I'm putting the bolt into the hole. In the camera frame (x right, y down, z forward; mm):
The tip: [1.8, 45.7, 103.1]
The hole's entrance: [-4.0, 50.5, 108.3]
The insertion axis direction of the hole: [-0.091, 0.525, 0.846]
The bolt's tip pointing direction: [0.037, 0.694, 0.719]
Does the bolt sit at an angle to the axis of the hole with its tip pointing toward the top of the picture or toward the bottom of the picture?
Down

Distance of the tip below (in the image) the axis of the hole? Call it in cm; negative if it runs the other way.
-0.14

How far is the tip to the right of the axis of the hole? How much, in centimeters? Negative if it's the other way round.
0.52

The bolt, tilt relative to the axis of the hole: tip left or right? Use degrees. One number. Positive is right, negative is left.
7.2
